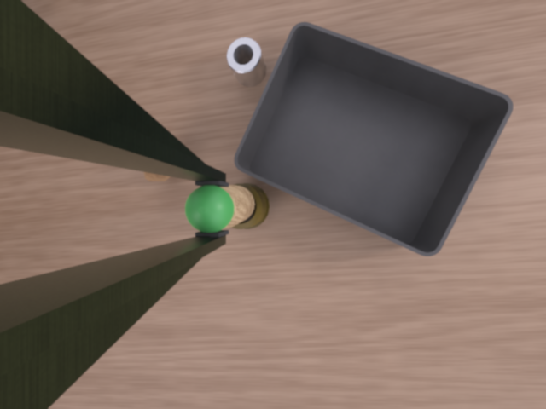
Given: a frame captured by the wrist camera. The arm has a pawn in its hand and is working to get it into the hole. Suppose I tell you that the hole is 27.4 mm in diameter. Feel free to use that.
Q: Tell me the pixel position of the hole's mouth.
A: (239, 206)

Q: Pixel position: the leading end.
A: (236, 203)

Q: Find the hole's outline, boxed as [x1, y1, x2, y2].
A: [222, 188, 256, 223]

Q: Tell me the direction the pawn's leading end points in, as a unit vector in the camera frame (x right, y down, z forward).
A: [0.08, -0.04, 1.00]

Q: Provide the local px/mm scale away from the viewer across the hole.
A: 1.2

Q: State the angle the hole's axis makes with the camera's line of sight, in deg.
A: 16°

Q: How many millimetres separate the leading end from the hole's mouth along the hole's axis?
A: Unclear at this size: about 5 to 26 mm. A closer look would help.

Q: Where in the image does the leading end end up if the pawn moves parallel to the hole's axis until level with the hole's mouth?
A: (239, 203)

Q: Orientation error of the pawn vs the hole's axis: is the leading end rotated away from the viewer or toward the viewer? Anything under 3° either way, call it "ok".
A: away

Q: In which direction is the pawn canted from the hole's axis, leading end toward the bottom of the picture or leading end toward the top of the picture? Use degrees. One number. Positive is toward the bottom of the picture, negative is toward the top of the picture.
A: -3

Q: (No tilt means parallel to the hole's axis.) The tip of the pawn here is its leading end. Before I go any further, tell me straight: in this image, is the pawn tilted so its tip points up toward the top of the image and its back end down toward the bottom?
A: Yes
